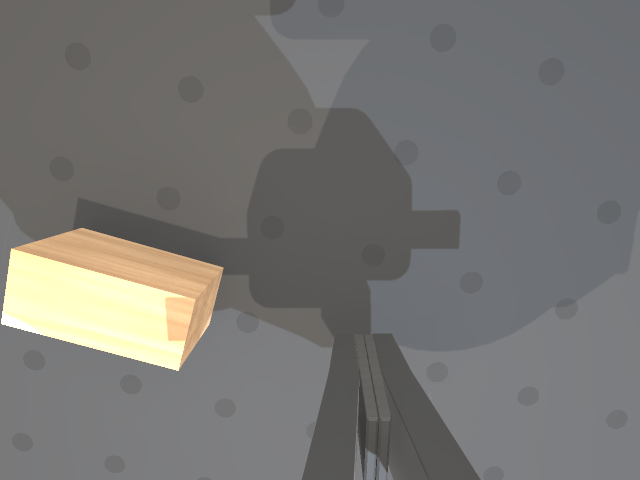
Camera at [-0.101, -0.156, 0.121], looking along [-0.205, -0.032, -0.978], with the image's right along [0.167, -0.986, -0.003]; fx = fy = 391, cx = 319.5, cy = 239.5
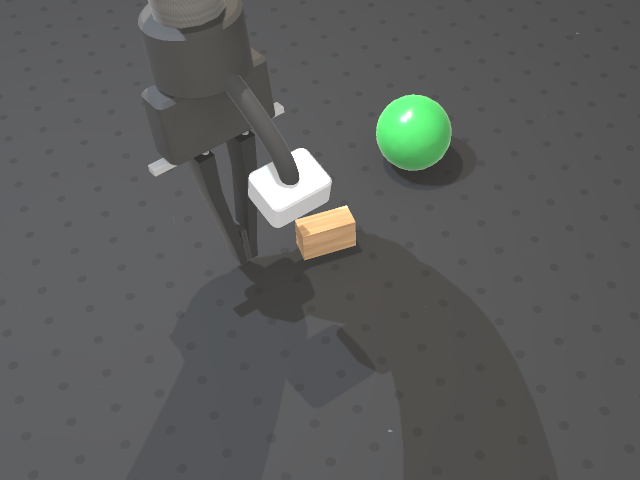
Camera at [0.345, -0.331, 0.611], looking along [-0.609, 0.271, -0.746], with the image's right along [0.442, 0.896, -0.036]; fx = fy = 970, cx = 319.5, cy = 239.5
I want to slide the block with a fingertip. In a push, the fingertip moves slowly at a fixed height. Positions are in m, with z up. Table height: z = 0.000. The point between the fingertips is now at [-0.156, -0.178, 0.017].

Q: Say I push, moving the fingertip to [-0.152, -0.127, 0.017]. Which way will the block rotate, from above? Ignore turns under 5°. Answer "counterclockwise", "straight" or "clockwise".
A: straight
